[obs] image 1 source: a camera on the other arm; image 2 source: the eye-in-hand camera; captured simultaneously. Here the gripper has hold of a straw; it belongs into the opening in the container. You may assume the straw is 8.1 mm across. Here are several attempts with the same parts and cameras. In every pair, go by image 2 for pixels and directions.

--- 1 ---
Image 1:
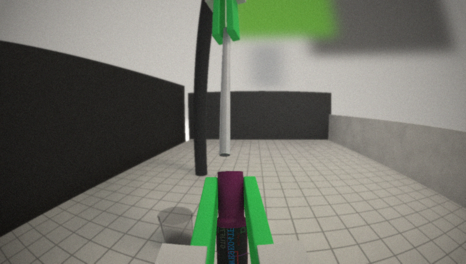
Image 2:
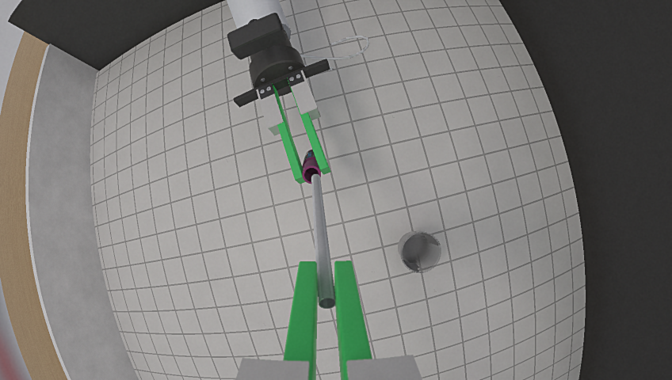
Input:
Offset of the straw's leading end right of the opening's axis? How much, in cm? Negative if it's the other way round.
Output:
0.42
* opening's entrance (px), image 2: [311, 174]
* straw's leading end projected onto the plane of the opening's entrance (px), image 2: [316, 174]
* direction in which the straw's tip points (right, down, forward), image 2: [-0.10, -0.42, 0.90]

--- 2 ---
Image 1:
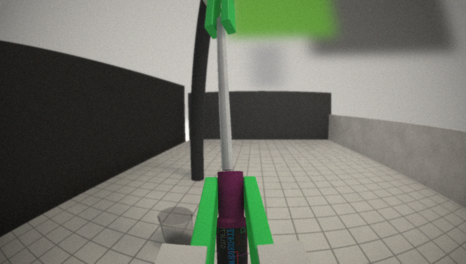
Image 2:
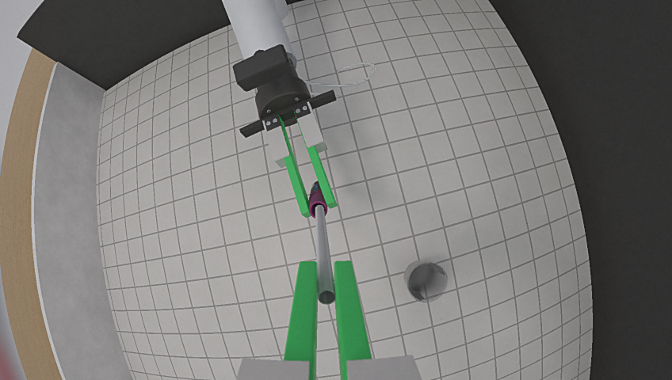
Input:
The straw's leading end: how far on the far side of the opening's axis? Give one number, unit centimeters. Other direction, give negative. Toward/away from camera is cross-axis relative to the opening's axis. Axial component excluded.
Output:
-0.14
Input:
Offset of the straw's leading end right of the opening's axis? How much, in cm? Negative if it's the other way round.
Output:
0.13
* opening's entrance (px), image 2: [318, 210]
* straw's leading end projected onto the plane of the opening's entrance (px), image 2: [319, 208]
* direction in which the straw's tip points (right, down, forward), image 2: [-0.08, -0.20, 0.98]

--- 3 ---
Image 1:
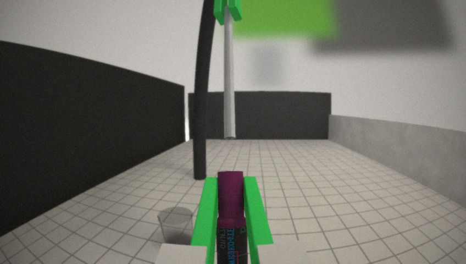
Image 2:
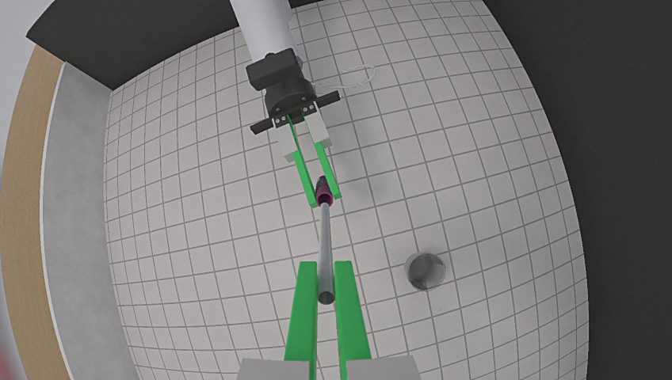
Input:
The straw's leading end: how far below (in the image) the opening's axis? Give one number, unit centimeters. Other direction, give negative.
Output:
0.00
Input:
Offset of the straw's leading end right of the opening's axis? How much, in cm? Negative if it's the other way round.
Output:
0.00
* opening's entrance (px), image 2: [324, 200]
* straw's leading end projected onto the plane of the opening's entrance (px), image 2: [324, 200]
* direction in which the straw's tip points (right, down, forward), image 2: [-0.04, -0.22, 0.98]
